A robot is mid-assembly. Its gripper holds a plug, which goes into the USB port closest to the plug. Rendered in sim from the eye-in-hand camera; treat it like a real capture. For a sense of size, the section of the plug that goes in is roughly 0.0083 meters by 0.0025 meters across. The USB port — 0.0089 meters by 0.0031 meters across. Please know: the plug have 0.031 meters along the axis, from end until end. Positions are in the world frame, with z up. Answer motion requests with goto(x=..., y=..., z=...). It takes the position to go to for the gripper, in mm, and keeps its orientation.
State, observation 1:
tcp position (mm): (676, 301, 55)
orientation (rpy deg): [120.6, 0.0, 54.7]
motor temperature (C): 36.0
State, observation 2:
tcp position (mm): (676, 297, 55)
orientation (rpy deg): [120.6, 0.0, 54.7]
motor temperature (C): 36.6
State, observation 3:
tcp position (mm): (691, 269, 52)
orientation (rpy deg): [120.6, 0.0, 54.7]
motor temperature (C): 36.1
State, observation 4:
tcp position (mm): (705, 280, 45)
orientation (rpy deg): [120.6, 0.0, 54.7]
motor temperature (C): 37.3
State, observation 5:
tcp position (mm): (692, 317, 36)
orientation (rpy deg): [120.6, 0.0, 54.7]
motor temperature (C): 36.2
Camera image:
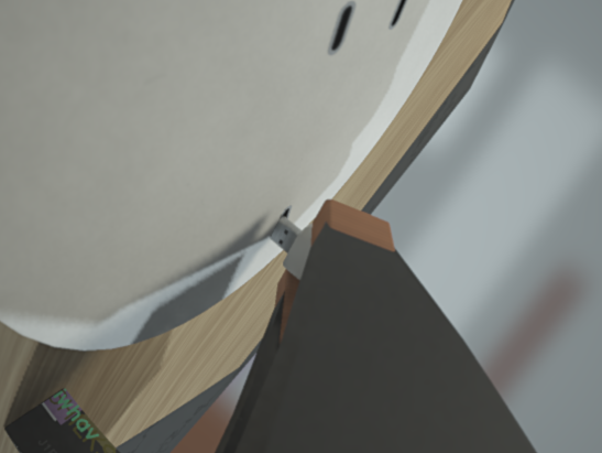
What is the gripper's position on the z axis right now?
36
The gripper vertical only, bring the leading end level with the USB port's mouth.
goto(x=692, y=317, z=36)
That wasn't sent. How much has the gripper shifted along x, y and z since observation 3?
(1, 48, -16)
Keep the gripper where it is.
goto(x=692, y=317, z=36)
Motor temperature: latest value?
36.2 C
